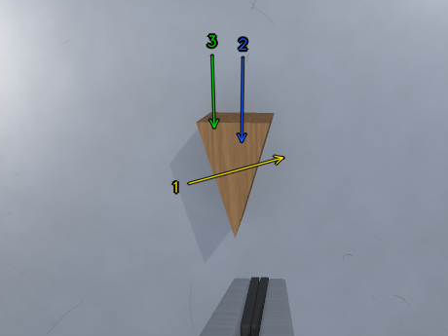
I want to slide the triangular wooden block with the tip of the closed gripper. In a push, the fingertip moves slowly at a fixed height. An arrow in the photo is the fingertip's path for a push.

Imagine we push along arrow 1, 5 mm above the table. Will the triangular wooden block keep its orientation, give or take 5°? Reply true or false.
false
